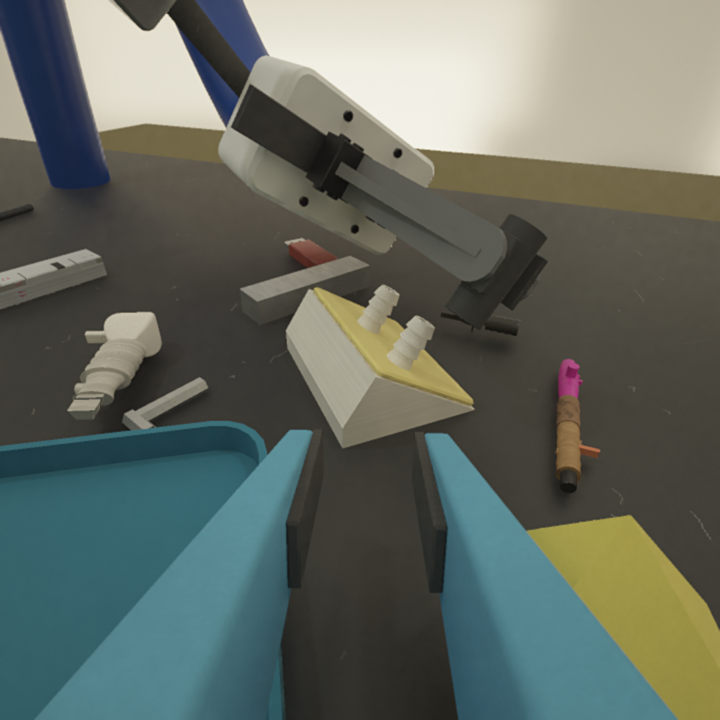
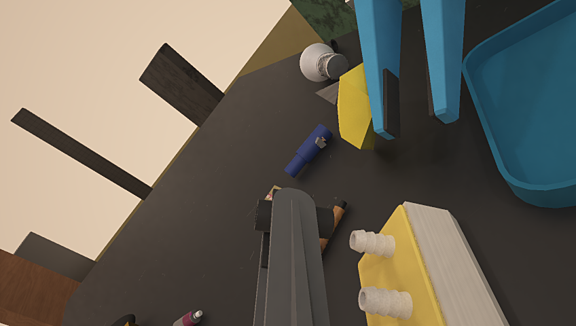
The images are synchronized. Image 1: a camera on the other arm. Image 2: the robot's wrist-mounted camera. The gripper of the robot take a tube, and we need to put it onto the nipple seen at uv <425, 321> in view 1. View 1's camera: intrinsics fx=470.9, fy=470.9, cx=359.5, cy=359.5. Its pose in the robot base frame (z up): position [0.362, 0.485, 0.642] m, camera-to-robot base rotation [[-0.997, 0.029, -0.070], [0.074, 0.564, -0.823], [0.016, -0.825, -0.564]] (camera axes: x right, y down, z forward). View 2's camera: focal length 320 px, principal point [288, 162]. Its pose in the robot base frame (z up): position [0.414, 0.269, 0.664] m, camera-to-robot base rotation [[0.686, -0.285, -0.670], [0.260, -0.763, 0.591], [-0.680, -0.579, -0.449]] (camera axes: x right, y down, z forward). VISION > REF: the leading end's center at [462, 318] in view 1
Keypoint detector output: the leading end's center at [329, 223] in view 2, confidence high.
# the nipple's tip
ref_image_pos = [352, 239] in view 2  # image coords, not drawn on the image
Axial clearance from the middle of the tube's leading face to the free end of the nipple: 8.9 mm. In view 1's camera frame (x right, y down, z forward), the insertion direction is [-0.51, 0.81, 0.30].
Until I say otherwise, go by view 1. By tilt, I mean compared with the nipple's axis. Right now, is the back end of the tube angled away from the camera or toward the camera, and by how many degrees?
Away from the camera, 4 degrees
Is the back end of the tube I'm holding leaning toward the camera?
No.
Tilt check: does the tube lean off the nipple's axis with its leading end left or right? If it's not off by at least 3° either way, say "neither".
neither
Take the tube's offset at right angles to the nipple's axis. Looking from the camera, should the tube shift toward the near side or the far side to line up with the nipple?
Far side
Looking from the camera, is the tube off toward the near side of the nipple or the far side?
Near side
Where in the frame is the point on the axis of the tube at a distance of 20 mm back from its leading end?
[497, 269]
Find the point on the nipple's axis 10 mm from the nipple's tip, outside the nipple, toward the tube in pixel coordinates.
[440, 298]
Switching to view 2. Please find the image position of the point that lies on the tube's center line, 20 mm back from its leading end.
[289, 218]
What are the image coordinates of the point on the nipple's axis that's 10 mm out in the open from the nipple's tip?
[332, 235]
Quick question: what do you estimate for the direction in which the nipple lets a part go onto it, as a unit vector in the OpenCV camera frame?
[0.97, 0.21, 0.14]
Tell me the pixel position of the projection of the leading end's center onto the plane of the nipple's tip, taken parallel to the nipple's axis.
[347, 227]
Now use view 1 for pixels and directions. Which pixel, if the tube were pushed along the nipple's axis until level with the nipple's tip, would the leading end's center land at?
[447, 339]
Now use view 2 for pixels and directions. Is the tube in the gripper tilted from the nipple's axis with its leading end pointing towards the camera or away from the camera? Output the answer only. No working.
towards
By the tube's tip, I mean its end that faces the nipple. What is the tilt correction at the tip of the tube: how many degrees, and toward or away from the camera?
2° away from the camera
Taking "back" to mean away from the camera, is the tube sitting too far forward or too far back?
too far back
